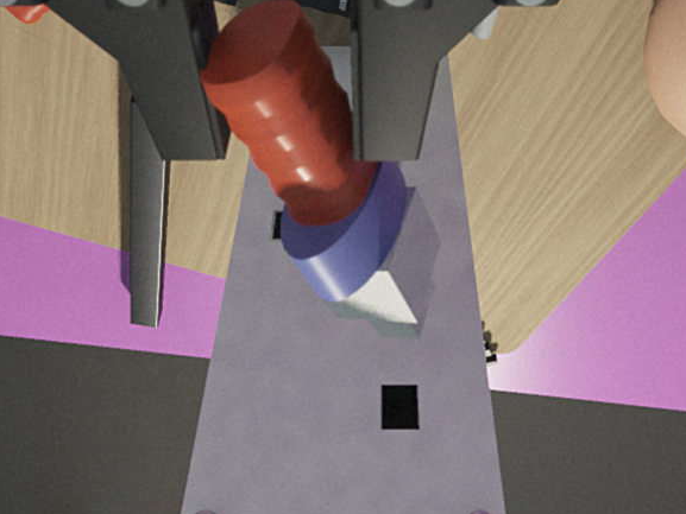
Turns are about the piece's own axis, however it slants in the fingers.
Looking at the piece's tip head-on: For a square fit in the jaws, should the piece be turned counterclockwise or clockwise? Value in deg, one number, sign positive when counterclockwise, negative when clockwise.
-17.5
